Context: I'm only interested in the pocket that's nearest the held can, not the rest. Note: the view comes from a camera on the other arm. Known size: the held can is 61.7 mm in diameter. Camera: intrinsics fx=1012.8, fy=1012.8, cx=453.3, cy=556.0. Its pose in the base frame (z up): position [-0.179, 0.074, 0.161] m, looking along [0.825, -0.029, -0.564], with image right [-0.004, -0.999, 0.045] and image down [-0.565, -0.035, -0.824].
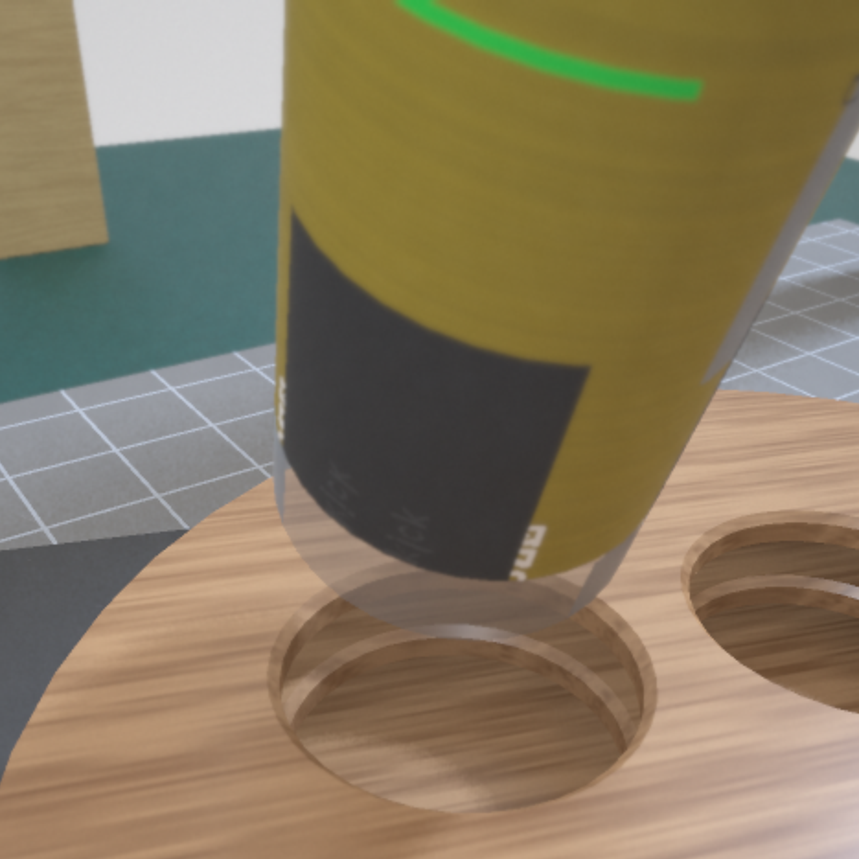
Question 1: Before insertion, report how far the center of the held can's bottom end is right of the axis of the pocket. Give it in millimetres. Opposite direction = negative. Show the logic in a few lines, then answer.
Lower end at (455, 488), pocket at (463, 664)
Gap along the axis ≈ 29.1 mm
Pushed straight in, it lands at (448, 622)
Its miss has a component of 17.3 px left
Scale that way ≈ 5.48 px/mm
Offset = 17.3 / 5.48 = 3.2 mm
Final answer: -3.2

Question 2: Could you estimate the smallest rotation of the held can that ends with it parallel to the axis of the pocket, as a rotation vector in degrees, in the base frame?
[-7, 22, 0]

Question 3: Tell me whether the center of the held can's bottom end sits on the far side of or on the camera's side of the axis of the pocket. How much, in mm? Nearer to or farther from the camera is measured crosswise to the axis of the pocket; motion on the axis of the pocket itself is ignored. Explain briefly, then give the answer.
Lower end at (455, 488), pocket at (463, 664)
Gap along the axis ≈ 29.1 mm
Pushed straight in, it lands at (448, 622)
Its miss has a component of 41.7 px away from the camera
Scale that way ≈ 3.47 px/mm
Offset = 41.7 / 3.47 = 12.0 mm
Final answer: far side, 12.0 mm

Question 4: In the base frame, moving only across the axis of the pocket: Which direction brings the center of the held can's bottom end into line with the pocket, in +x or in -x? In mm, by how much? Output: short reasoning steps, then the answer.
Move right ≈ 3.2 mm, along [-0.04, -1.00, 0.00]
Move away from the camera ≈ -12.0 mm, along [1.00, -0.04, 0.00]
x: 3.2 × -0.04 + -12.0 × 1.0 = -12.1 mm
Final answer: -x, 12.1 mm

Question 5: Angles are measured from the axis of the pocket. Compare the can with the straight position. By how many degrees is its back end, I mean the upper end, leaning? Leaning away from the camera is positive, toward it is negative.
-21°

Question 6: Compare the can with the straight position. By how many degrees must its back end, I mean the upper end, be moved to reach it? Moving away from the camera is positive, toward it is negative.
+21°

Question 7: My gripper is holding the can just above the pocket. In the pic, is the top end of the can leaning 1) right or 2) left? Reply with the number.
1

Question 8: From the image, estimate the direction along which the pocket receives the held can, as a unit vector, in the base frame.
[0.00, 0.00, -1.00]
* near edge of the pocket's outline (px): (456, 803)
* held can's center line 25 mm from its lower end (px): (482, 388)
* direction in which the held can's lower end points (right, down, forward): [-0.16, 0.55, 0.82]
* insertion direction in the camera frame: [-0.05, 0.82, 0.56]
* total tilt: 23°
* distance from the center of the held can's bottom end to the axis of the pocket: 12.4 mm
